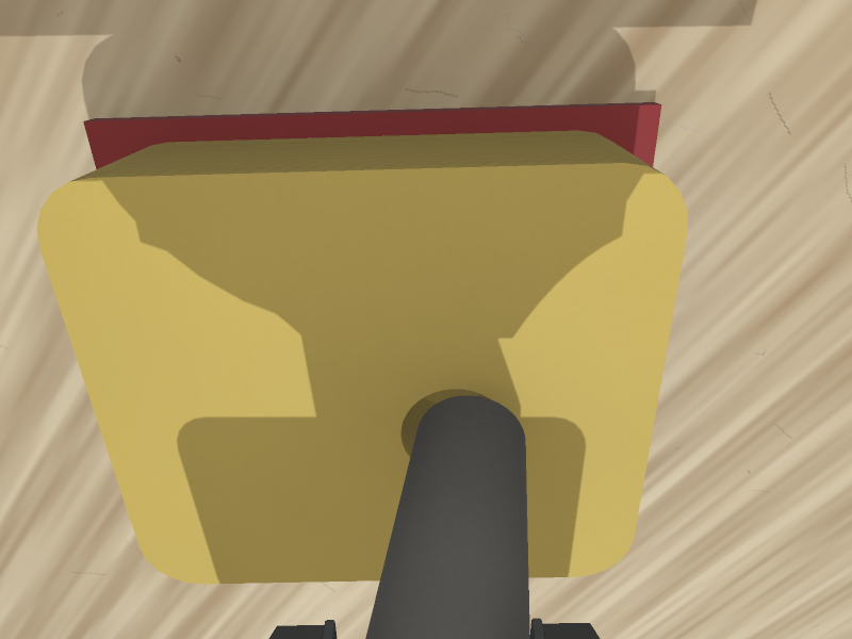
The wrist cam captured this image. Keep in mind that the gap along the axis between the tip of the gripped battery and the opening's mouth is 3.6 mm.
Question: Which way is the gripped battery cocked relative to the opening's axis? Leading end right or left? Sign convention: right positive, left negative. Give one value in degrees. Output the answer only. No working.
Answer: 8

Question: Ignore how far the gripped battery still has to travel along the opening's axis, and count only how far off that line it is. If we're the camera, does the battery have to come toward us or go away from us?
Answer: away from us

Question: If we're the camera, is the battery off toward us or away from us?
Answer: toward us

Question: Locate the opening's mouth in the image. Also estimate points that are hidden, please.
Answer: (454, 434)

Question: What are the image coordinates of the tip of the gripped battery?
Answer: (470, 439)

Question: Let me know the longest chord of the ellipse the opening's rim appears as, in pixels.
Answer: 107 px

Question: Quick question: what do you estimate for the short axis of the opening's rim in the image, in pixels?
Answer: 86 px

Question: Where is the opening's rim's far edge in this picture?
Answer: (458, 475)

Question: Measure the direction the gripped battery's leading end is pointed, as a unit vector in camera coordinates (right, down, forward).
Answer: [0.14, -0.44, 0.89]

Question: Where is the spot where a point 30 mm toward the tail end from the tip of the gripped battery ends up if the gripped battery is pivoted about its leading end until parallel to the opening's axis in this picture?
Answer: (486, 592)
